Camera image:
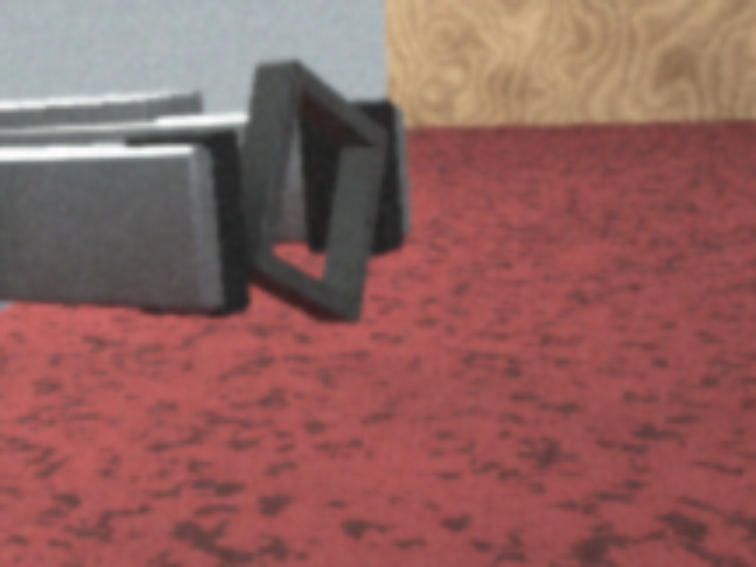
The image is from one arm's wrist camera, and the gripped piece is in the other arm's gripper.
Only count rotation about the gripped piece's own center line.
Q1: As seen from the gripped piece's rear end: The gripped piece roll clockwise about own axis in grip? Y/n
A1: no
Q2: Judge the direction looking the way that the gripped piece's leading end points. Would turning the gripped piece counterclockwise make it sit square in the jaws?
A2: no
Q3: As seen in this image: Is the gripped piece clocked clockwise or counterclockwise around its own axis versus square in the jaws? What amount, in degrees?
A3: clockwise, 26°
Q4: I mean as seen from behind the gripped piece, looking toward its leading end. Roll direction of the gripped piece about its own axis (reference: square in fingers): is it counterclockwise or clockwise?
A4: counterclockwise
